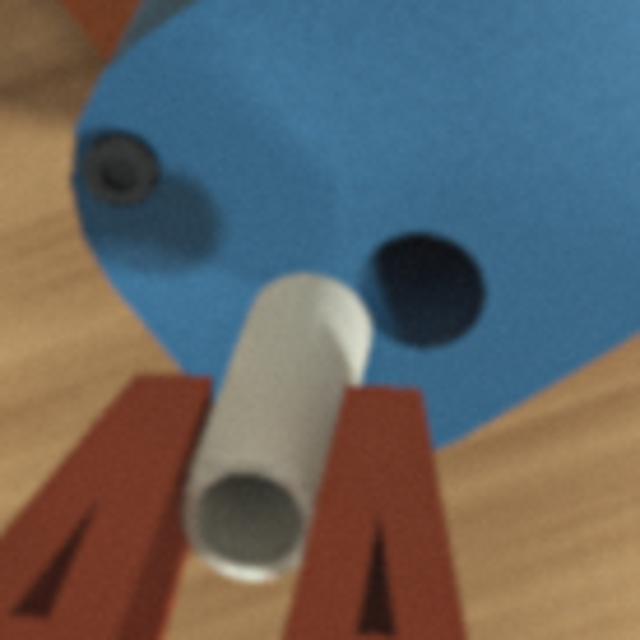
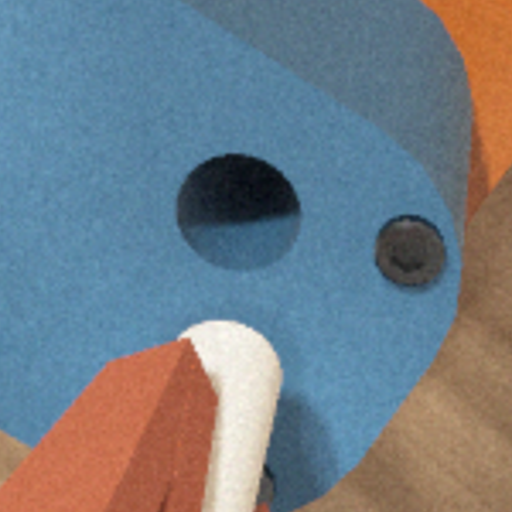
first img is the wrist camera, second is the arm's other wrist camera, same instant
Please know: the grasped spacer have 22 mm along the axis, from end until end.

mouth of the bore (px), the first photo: (422, 291)
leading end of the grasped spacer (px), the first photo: (309, 330)
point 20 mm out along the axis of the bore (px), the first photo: (394, 448)
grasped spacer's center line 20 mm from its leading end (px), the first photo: (255, 500)
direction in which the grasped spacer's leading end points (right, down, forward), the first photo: [0.01, -0.48, 0.88]
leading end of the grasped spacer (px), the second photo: (223, 373)
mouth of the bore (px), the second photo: (238, 213)
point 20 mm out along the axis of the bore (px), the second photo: (198, 350)
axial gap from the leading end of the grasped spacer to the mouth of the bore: 10 mm
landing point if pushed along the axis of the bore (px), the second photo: (242, 302)
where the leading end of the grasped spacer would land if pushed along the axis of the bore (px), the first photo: (328, 255)
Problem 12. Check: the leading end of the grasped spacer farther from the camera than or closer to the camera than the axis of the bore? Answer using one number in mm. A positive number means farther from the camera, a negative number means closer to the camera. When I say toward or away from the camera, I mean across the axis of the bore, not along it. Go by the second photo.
6
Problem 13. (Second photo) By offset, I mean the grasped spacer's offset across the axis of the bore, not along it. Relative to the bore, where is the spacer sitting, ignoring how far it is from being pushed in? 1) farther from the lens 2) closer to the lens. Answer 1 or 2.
1
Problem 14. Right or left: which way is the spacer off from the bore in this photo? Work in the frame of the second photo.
It's off to the right.
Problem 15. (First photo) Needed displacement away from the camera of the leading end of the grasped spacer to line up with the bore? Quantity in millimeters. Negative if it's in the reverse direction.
1
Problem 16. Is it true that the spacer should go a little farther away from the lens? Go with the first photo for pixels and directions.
Yes
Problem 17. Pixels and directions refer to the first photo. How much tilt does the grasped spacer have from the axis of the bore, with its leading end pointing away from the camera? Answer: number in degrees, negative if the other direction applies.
1
